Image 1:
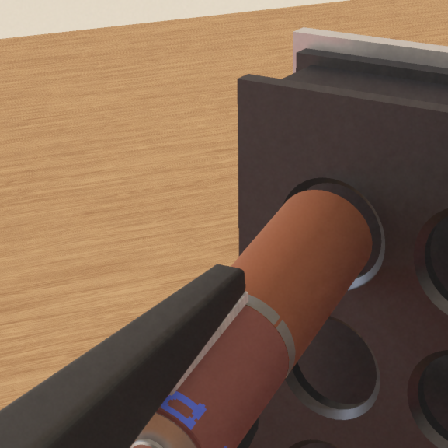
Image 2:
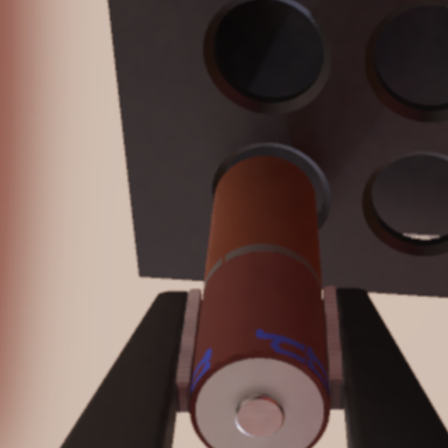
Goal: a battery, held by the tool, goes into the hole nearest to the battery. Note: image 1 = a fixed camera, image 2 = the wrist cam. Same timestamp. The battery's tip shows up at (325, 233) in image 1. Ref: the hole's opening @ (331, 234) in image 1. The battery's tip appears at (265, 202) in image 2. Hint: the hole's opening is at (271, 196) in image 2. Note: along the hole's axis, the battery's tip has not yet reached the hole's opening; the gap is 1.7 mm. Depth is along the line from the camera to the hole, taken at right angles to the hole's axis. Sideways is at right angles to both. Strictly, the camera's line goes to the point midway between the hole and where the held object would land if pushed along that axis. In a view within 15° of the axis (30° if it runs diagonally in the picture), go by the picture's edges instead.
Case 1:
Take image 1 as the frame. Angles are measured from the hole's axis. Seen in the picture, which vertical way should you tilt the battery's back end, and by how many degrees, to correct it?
Up, 11°

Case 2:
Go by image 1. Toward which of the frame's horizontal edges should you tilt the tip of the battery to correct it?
Toward the bottom edge
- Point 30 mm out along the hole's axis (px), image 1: (243, 295)
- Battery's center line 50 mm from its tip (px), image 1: (200, 394)
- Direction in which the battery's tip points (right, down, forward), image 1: [0.45, -0.48, 0.75]
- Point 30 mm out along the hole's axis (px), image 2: (241, 291)
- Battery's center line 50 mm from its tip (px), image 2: (261, 350)
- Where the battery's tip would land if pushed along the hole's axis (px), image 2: (266, 197)
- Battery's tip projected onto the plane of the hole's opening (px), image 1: (329, 230)

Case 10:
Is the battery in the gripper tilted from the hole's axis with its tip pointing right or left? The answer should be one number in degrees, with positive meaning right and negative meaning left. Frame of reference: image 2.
-7

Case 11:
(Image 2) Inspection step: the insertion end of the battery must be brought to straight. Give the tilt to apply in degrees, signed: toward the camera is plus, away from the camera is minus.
9°
